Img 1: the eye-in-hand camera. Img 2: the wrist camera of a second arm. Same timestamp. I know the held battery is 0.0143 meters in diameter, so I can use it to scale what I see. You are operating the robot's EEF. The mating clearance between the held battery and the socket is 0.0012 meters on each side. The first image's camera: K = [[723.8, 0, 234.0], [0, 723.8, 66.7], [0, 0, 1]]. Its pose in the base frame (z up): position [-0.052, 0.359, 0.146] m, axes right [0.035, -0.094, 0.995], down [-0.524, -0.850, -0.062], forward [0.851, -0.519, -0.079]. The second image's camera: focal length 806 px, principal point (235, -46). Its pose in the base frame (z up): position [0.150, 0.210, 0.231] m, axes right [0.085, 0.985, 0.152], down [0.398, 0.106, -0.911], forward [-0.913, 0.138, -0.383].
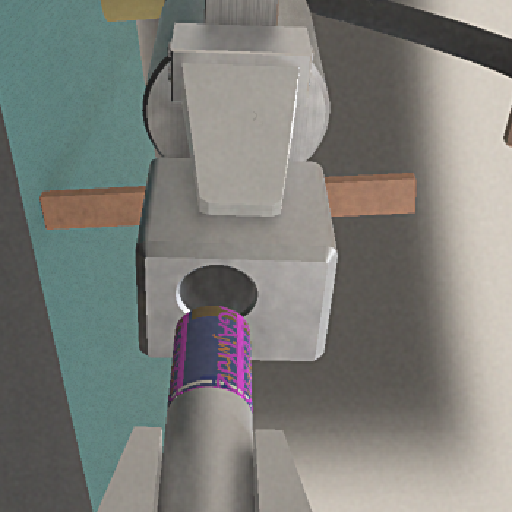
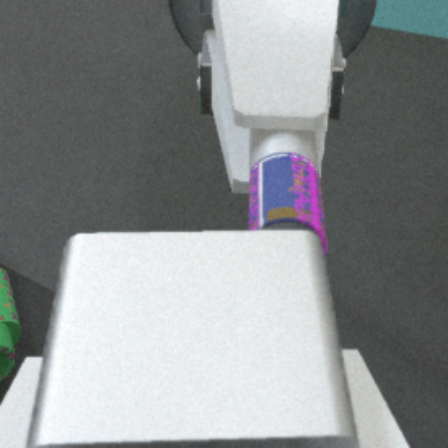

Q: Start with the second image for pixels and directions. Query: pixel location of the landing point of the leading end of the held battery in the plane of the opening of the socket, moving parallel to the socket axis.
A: (300, 346)
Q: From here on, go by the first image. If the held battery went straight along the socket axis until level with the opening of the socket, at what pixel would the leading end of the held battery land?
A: (215, 255)
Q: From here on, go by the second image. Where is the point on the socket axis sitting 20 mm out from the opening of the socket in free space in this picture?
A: (222, 248)
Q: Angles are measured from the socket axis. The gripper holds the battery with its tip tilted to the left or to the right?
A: The tip is tilted to the left.
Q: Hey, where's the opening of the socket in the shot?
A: (226, 344)
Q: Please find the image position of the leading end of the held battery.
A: (287, 249)
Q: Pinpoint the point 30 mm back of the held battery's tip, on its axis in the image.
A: (282, 143)
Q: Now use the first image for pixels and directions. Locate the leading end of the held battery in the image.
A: (212, 332)
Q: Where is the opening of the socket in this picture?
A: (216, 295)
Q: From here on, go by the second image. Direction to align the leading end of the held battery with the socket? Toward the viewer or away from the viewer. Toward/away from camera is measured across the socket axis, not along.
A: Toward
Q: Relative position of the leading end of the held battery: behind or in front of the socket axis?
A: Behind
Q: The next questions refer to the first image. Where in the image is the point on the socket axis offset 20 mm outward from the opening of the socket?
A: (214, 372)
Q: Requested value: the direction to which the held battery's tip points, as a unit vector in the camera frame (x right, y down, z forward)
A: [0.00, -0.43, 0.90]
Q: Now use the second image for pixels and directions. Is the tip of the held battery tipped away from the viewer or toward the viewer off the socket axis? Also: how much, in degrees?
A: Toward, 1 degree
